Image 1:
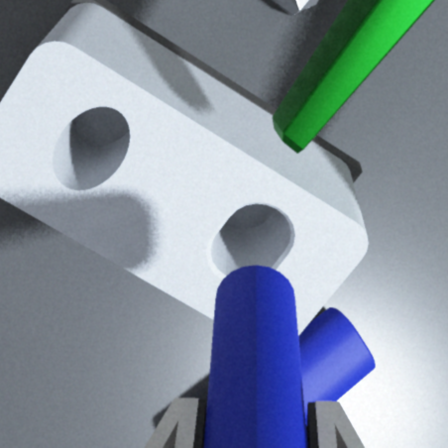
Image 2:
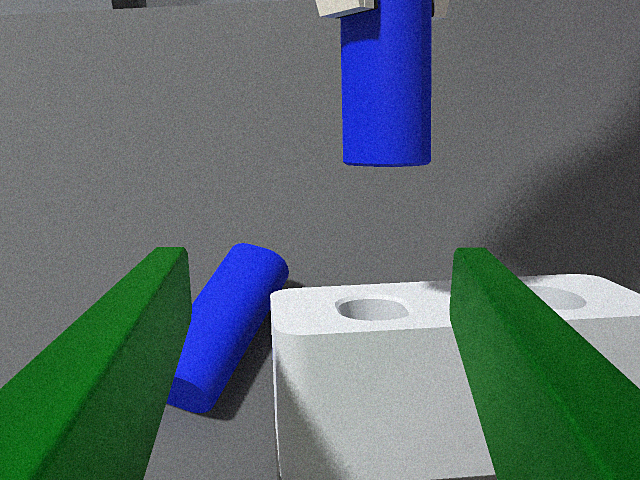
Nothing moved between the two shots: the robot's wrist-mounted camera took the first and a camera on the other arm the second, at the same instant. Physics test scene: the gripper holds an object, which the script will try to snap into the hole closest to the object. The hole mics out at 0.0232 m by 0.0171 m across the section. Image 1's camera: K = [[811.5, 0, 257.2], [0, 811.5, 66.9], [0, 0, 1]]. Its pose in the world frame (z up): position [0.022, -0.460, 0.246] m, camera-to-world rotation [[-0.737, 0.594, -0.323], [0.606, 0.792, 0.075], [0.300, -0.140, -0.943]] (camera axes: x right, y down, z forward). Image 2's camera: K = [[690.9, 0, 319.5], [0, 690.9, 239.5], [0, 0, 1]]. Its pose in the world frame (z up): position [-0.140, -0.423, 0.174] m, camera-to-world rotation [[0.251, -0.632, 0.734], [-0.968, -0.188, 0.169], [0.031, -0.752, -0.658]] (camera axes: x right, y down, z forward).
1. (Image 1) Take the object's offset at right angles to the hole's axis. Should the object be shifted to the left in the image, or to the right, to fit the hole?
It should be shifted to the left.
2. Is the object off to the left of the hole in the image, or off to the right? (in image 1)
It's off to the right.
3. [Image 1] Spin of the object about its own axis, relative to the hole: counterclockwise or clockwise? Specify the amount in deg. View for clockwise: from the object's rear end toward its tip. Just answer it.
33.6° counterclockwise
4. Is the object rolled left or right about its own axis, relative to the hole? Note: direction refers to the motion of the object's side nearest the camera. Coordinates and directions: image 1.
left
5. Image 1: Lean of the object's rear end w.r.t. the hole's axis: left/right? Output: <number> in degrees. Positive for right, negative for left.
-0.1
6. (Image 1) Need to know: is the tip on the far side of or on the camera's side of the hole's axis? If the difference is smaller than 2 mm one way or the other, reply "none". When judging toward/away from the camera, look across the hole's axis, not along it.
camera's side
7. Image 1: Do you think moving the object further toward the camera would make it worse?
Yes
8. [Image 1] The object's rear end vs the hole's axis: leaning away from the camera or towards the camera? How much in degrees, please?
0.1° away
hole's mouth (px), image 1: (250, 244)
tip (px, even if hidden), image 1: (255, 310)
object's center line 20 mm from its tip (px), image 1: (255, 375)
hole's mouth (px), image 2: (373, 306)
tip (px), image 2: (386, 164)
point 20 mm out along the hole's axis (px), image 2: (372, 229)
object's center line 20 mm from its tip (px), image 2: (385, 78)
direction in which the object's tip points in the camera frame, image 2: [0.03, 0.98, 0.17]
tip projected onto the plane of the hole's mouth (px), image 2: (387, 312)
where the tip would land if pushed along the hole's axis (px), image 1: (254, 223)
